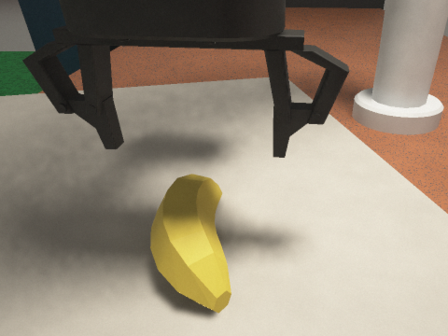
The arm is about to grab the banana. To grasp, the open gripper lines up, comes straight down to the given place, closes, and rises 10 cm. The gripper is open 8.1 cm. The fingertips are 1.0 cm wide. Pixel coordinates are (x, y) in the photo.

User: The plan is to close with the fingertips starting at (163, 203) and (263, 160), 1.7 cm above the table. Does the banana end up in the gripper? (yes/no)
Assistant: no
